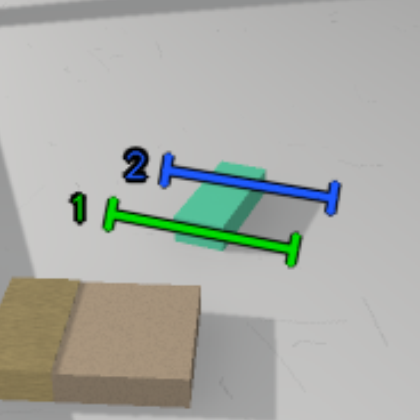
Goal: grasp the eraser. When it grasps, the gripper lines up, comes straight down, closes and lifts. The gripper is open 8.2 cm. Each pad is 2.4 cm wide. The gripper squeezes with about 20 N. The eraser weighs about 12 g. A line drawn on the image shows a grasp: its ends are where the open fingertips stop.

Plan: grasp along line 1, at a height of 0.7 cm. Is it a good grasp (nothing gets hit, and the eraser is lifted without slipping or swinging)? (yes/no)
yes
